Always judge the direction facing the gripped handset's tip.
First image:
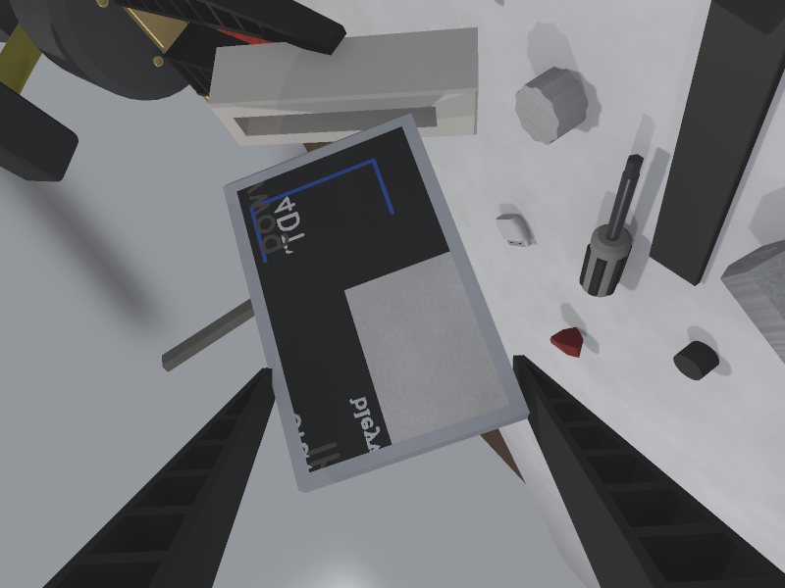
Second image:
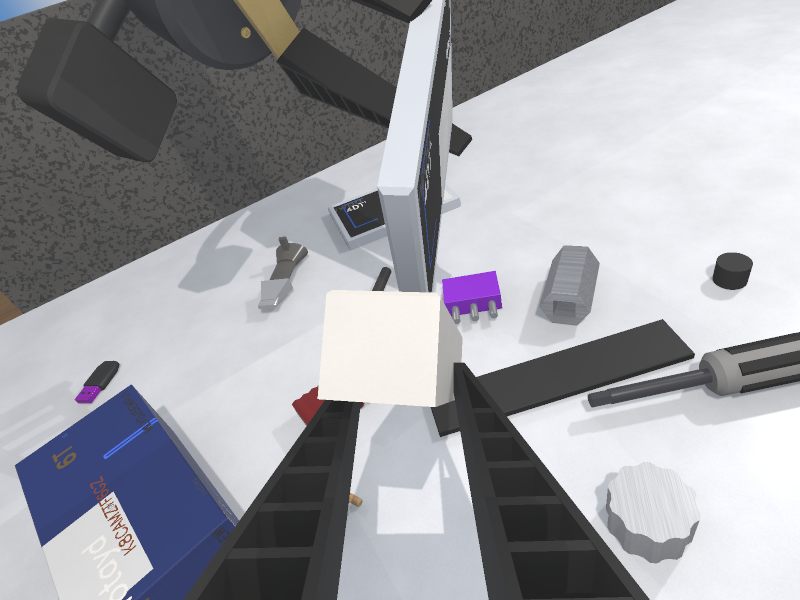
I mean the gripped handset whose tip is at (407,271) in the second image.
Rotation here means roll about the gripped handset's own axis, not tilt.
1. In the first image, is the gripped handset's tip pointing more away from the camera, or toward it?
Away
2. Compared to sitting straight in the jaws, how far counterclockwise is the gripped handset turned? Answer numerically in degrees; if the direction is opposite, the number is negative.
-9
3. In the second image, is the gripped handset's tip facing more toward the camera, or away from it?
Toward
